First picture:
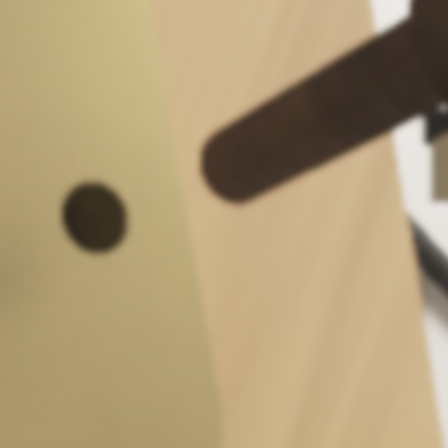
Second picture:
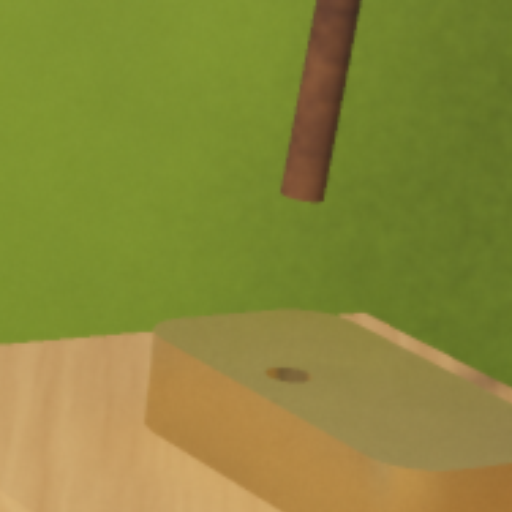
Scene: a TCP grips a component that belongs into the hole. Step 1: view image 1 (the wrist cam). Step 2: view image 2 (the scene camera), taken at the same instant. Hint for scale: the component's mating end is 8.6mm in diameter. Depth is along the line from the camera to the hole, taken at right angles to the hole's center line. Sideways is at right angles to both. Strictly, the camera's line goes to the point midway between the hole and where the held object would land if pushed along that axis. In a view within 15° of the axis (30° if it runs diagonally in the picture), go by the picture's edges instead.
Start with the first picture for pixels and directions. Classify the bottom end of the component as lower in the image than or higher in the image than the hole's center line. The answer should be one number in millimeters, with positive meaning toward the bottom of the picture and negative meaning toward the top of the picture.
1.1

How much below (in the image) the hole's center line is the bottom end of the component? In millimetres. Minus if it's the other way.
1.1

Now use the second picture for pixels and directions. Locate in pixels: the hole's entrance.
[288, 374]

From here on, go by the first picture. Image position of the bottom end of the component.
[234, 165]

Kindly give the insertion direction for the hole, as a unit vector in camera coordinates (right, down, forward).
[-0.50, -0.03, 0.87]

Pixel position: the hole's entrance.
[95, 217]

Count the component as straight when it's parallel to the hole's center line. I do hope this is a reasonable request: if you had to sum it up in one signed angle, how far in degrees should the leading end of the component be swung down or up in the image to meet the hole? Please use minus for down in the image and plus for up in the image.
+2°

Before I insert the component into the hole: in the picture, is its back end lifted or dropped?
Lifted

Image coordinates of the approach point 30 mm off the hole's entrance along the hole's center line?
[200, 169]

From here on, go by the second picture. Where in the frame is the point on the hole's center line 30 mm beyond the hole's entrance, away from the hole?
[305, 227]

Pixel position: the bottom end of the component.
[301, 196]

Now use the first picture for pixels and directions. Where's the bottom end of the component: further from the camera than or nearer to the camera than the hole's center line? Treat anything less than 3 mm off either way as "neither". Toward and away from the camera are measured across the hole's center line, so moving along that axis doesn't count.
neither

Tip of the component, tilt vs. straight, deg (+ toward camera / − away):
-4°

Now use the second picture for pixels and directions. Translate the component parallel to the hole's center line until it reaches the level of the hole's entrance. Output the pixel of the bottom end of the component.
[282, 373]

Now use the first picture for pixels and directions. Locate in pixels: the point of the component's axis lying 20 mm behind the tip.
[311, 123]

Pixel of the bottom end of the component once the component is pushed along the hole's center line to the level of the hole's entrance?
[103, 223]

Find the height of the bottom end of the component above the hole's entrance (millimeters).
36.1
